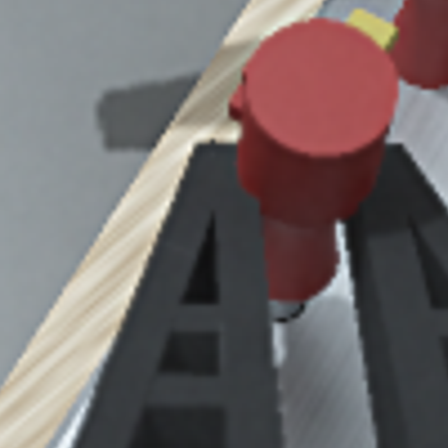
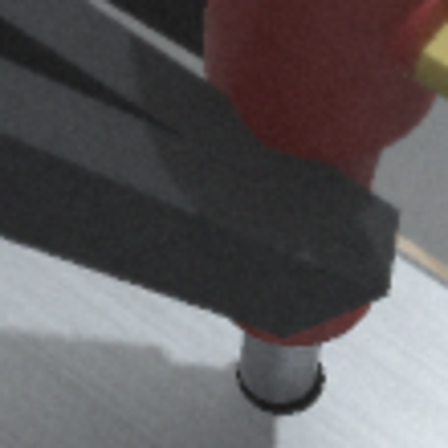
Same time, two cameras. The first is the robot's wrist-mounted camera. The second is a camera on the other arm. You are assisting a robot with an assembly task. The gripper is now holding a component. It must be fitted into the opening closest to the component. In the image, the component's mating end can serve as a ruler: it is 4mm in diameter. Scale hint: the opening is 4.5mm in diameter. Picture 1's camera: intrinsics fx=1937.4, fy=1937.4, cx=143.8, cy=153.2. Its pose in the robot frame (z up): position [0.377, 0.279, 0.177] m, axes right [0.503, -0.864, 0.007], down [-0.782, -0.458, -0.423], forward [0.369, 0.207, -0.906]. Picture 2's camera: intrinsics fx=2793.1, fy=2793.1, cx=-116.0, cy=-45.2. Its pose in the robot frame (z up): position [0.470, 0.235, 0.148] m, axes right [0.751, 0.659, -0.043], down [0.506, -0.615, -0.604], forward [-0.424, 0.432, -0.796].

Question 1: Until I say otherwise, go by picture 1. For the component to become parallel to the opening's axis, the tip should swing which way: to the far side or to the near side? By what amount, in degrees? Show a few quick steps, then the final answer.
If it were straight, the component would be seen about 21° from end-on
It's seen about 21° from end-on
Its rear end leans 21 - 21 = 0°
Answer: 0°
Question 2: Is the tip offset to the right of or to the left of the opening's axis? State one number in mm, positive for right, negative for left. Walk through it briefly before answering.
Tip at [280, 298], opening at [281, 297]
Gap along the axis ≈ 0.4 mm
Pushed straight in, it lands at [279, 299]
Its miss has a component of 0.9 px left
Scale that way ≈ 11.59 px/mm
Offset = 0.9 / 11.59 = 0.1 mm
Answer: -0.1
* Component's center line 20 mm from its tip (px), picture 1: [298, 205]
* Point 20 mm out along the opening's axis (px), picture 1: [299, 205]
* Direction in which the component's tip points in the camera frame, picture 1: [-0.01, 0.42, 0.91]
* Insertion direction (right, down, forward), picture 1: [-0.01, 0.42, 0.91]
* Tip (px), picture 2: [277, 370]
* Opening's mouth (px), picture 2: [280, 376]
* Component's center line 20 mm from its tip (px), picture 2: [307, 158]
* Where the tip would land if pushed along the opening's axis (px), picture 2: [277, 373]
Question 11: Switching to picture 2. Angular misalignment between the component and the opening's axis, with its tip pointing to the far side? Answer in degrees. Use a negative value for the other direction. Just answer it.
0
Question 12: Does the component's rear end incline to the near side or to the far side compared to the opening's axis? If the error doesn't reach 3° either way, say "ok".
ok
